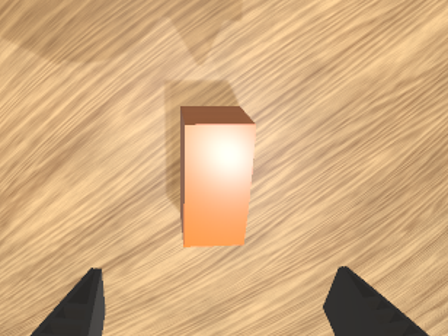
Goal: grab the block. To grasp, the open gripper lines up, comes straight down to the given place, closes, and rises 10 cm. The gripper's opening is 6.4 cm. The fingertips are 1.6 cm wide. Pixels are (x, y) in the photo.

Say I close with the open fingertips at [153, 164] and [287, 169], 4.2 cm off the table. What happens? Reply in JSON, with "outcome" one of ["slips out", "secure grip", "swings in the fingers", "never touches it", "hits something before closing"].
{"outcome": "never touches it"}
